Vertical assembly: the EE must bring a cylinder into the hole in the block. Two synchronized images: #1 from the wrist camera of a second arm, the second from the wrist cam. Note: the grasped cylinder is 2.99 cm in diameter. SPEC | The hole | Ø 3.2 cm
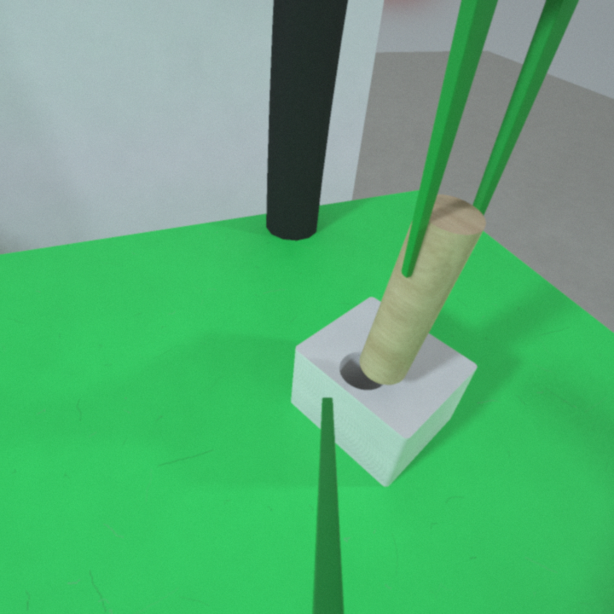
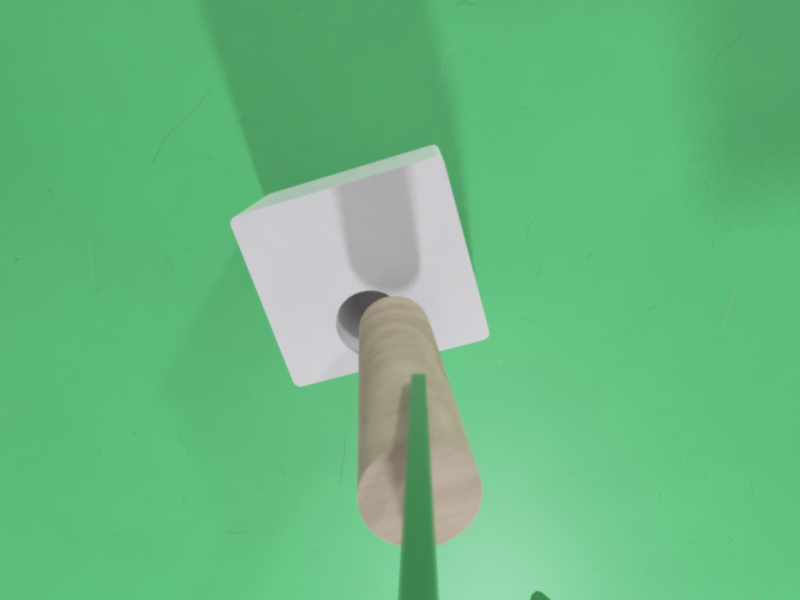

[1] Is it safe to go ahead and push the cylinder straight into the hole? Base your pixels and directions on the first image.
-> Not yet. Swing the cylinder's rear end 5° left and 2° away from the camera, pivoting on its leading end. Shift the cylinder 10.8 mm left and 4.8 mm away from the camera. Then slide it straight in.
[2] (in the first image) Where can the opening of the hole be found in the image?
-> [363, 370]
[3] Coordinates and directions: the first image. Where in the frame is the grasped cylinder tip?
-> [383, 364]
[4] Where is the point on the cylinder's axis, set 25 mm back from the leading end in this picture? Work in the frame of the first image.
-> [395, 338]
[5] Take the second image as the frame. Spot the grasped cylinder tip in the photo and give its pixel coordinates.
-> [394, 329]
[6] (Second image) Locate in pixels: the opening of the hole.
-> [371, 324]
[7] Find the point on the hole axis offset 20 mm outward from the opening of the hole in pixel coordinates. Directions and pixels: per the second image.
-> [367, 342]
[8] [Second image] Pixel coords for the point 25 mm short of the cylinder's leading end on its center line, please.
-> [398, 353]
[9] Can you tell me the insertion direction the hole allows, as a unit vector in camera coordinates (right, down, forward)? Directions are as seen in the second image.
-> [0.03, -0.34, 0.94]
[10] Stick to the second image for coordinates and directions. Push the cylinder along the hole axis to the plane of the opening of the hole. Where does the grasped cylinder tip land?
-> [396, 316]
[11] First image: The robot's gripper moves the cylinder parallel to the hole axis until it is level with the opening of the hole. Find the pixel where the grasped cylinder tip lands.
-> [378, 380]
